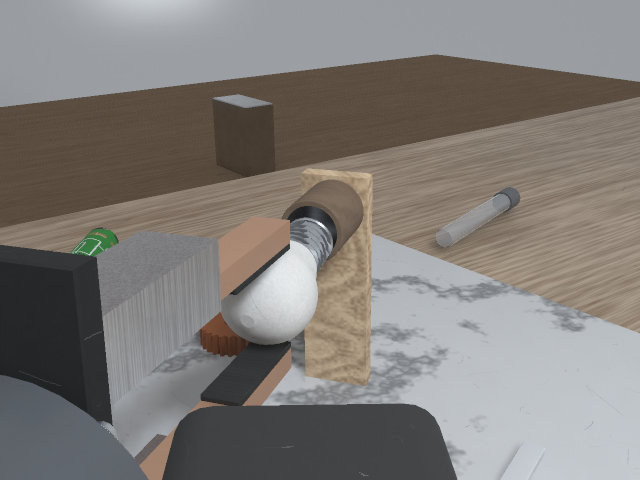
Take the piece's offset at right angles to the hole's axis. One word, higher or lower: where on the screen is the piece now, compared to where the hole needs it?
lower

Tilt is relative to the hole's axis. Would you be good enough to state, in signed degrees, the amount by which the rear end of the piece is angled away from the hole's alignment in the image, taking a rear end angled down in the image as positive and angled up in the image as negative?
+8°

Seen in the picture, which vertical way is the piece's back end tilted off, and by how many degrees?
Down, 8°
